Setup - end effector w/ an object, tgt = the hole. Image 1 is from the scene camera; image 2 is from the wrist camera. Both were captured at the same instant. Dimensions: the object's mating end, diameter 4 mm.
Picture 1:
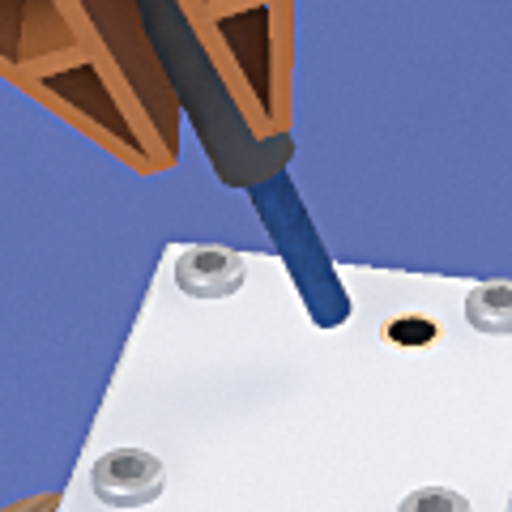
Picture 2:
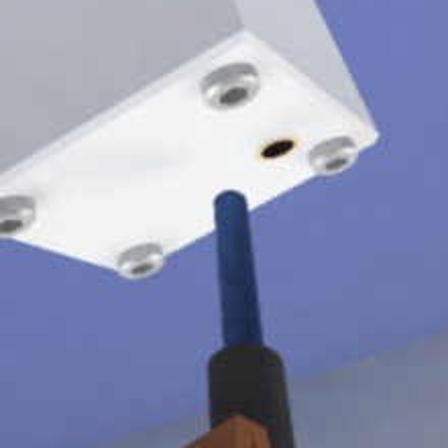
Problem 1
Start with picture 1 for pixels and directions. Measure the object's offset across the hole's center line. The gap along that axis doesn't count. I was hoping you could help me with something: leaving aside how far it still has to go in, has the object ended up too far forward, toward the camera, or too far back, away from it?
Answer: forward

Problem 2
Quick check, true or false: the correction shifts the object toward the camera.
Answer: False

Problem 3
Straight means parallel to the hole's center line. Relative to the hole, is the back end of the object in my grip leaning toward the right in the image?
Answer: No

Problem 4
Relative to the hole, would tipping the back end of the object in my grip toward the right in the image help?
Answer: Yes

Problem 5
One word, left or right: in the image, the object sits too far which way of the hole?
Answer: left

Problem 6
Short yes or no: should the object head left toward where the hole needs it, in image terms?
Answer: No
